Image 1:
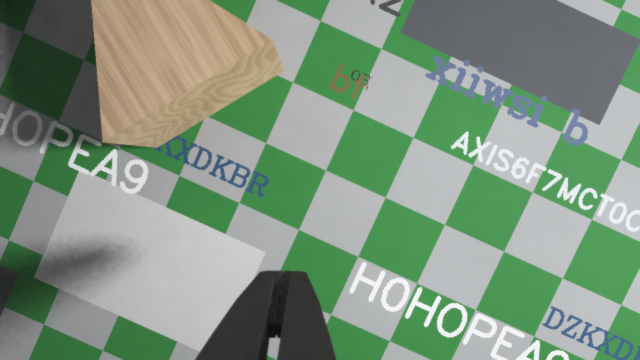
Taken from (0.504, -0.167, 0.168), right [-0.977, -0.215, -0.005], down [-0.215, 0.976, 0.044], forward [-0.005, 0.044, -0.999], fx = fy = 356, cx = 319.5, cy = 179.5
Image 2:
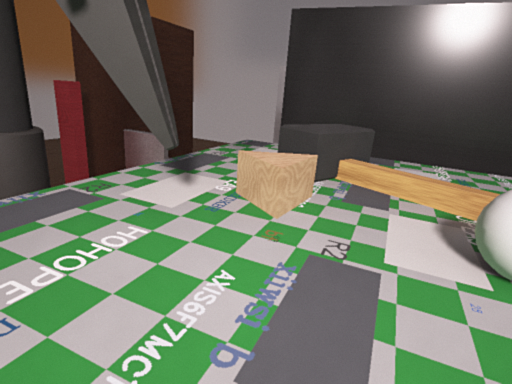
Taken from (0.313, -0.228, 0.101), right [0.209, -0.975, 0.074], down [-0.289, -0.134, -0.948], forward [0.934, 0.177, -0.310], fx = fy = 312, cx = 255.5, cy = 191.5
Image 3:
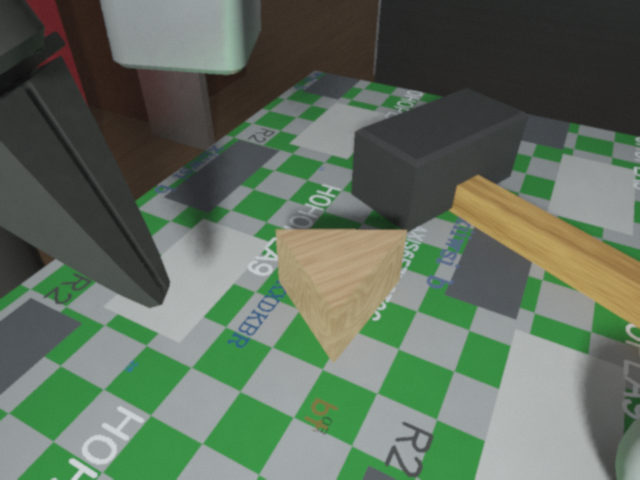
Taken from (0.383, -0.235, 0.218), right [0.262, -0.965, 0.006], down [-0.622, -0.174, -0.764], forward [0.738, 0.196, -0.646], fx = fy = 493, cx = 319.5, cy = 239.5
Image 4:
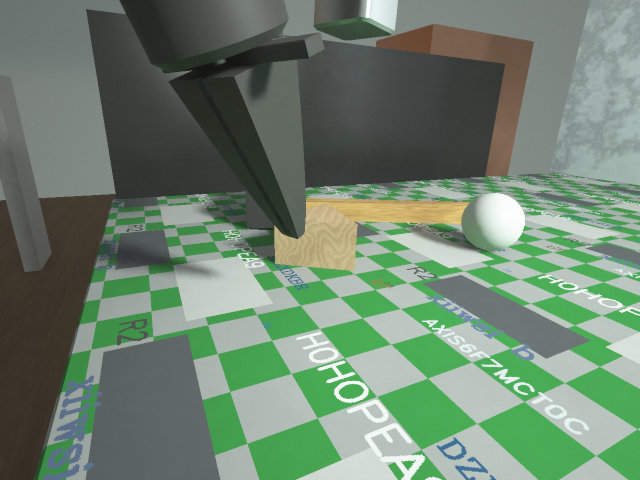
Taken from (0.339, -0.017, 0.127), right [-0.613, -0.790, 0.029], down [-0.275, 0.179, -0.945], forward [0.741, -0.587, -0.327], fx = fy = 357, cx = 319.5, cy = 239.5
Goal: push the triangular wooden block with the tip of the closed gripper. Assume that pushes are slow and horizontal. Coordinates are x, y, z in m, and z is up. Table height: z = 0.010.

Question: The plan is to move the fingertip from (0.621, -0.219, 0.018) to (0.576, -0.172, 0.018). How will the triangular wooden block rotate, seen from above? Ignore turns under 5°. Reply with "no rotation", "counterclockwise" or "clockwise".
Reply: counterclockwise

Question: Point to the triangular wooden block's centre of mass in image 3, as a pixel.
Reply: (338, 281)
